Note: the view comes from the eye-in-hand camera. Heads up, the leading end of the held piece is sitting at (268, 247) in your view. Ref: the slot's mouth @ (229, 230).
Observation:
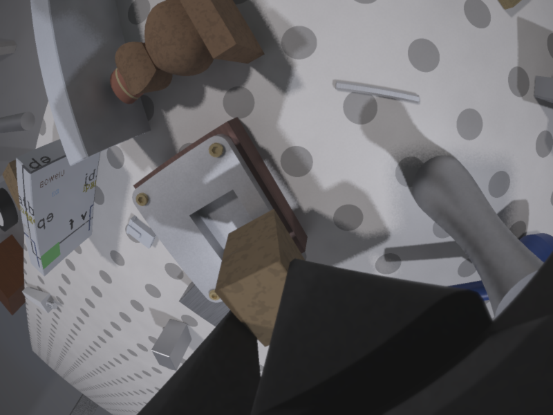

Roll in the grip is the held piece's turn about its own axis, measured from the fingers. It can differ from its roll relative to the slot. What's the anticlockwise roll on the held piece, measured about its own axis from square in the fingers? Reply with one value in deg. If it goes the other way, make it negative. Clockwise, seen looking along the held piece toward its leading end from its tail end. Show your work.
Across its leading end, its midline runs from (246, 258) to (290, 236)
Square in the fingers, that would run from (250, 262) to (287, 231)
So it's rolled about 14° clockwise
So: -14
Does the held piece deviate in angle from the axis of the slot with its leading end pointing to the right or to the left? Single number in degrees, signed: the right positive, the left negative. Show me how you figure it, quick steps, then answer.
Leading end at (268, 247)
30 mm back along its center line: (270, 290)
If it were straight, that would be at (270, 289)
The difference has a component of 0.5 px to the right
At about 2.93 px/mm, that's 0.5 / 2.93 = 0.2 mm
Its tail end leans asin(0.2 / 30) = 0° that way
So: 0
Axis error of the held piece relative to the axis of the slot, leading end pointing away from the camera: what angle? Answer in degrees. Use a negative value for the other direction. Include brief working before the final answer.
If it were straight, the held piece would be seen about 28° from end-on
It's seen about 29° from end-on
Its tail end leans 29 - 28 = 1° further from the camera, so its leading end points nearer to the camera
So: -1
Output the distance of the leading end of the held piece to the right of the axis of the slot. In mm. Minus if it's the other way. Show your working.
Leading end at (268, 247), slot at (229, 230)
Gap along the axis ≈ 3.9 mm
Pushed straight in, it lands at (268, 243)
Its miss has a component of 40.0 px to the right
Scale that way ≈ 2.24 px/mm
Offset = 40.0 / 2.24 = 17.9 mm
So: 17.9
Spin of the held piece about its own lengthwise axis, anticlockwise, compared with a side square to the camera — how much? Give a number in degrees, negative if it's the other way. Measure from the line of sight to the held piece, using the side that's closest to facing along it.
27
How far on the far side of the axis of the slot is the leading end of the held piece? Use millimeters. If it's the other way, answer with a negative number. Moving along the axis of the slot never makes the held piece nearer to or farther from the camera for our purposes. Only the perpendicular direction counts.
4.4
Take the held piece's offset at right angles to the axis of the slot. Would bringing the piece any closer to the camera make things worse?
No
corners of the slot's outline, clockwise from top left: (189, 215), (232, 189), (269, 245), (226, 266)
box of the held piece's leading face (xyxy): [228, 208, 305, 281]
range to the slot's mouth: 11.9 cm
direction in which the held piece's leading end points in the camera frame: [-0.05, -0.35, 0.94]
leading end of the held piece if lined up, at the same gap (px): (228, 234)
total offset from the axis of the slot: 18.3 mm
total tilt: 1°
